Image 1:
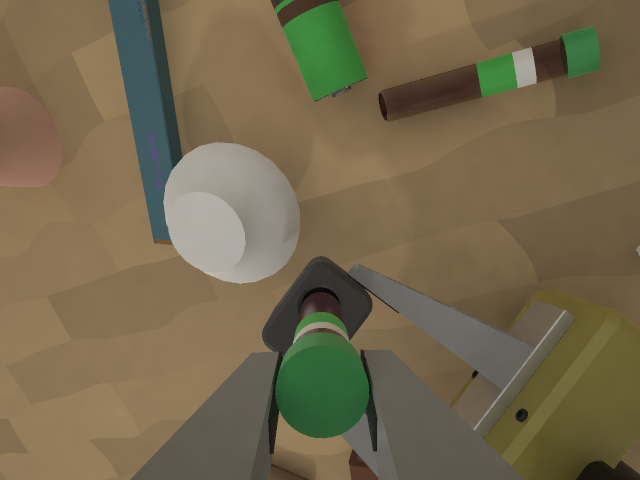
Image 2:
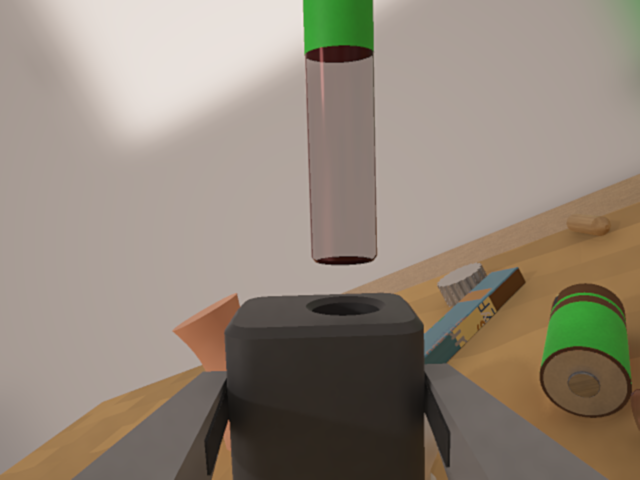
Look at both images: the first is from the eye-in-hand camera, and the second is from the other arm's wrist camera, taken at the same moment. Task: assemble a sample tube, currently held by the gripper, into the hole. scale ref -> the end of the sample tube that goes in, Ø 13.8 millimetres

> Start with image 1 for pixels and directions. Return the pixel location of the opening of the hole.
[320, 307]
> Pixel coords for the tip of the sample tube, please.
[320, 311]
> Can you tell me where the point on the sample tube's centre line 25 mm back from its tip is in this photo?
[321, 326]
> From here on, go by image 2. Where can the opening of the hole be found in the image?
[345, 305]
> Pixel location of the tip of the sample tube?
[344, 260]
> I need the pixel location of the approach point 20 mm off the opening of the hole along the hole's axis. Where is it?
[343, 210]
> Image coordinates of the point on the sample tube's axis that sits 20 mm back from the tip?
[341, 163]
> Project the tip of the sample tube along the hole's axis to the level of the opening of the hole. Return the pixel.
[345, 305]
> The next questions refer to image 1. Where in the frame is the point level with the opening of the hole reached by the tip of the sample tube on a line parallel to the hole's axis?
[320, 307]
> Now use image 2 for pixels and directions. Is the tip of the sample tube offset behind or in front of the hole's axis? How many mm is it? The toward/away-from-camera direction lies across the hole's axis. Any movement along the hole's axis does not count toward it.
0.0 mm
